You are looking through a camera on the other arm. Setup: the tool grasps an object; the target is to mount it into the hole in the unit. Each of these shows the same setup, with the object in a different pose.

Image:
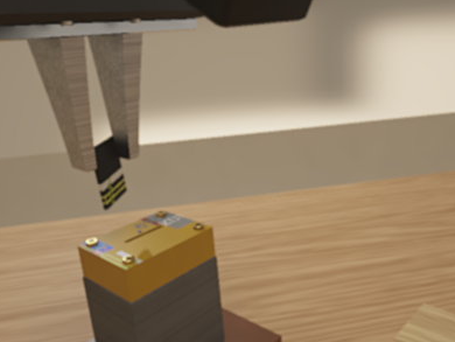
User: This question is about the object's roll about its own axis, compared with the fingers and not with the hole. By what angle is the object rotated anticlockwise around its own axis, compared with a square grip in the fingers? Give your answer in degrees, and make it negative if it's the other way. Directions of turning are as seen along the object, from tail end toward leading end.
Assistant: 32
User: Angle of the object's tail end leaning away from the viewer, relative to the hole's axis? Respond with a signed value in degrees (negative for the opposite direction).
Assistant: -2
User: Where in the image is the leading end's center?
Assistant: [116, 200]

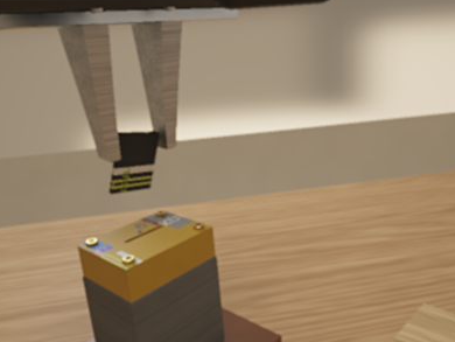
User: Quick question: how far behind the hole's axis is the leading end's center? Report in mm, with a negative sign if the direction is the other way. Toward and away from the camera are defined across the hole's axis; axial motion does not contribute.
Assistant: -3
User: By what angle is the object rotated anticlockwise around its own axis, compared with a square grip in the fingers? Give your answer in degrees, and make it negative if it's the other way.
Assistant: 7
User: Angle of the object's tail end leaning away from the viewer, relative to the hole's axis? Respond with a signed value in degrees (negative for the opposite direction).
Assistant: -6
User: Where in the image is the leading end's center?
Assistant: [130, 190]

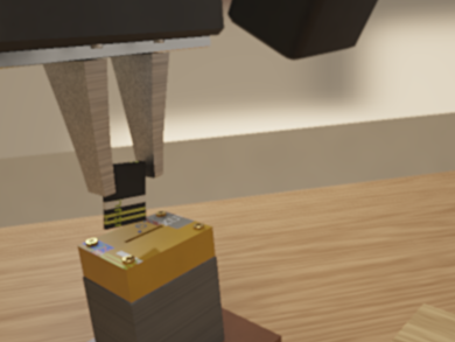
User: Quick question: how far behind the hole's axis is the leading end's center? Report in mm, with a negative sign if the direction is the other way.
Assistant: -12
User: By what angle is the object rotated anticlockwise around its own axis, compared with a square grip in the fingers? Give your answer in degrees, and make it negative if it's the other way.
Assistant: -4
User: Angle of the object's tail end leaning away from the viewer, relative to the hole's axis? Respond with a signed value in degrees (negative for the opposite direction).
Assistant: 5
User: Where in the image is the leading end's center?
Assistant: [125, 224]

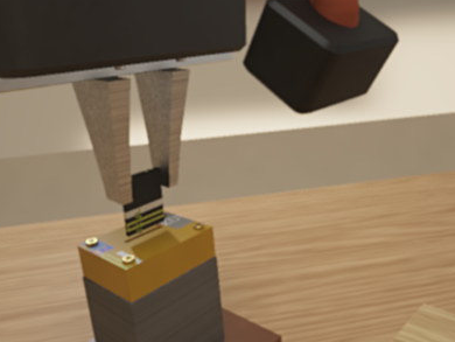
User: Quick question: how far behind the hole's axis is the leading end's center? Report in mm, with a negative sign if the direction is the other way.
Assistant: -2
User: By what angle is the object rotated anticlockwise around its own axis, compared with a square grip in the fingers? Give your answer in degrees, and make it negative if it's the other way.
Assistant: 0
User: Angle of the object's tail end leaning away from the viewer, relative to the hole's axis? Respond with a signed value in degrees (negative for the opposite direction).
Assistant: -3
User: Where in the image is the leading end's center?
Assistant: [146, 228]

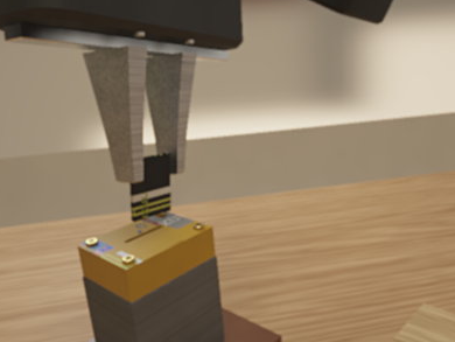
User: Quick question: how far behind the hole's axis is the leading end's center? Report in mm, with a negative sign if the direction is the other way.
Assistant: -7
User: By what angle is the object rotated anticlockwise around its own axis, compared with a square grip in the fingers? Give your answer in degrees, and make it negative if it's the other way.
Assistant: -8
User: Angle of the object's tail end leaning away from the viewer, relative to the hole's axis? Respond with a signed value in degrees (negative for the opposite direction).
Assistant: 1
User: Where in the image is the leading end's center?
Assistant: [152, 215]

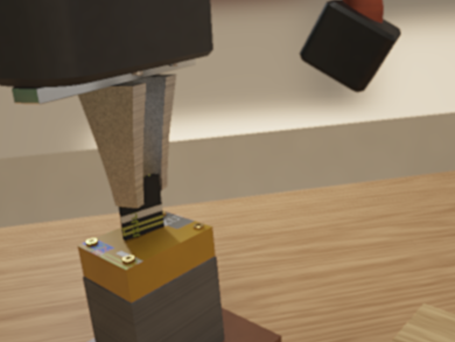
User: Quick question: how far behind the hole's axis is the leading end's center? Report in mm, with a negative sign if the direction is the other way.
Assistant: 0
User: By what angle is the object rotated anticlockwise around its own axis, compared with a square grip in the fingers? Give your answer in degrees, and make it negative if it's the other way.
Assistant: -31
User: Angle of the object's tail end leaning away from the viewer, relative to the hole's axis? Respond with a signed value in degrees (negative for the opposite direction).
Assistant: -2
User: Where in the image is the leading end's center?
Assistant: [144, 233]

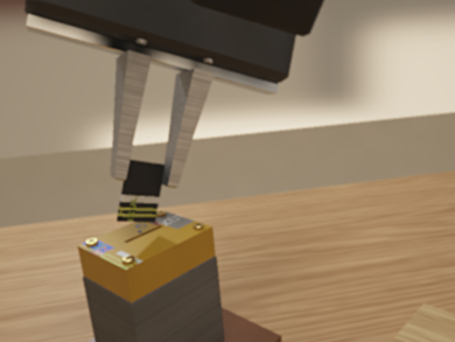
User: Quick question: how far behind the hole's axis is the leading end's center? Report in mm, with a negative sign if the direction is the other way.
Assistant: -5
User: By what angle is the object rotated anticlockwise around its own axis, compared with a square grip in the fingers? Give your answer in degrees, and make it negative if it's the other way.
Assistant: 25
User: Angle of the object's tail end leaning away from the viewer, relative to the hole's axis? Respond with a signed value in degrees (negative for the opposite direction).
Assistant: 12
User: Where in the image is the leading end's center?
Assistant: [136, 221]

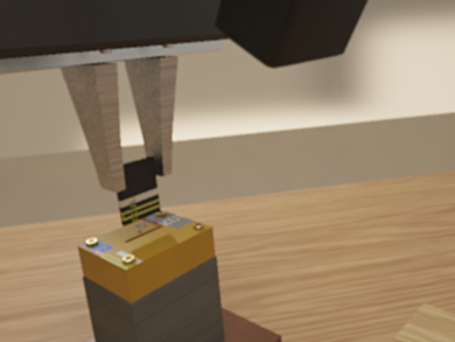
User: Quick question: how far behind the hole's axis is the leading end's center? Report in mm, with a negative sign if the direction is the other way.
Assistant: 0
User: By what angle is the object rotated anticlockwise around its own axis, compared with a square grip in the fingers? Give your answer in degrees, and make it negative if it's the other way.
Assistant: 0
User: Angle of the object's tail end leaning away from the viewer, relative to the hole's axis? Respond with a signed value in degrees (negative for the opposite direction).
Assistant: 0
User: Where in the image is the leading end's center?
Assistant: [142, 218]
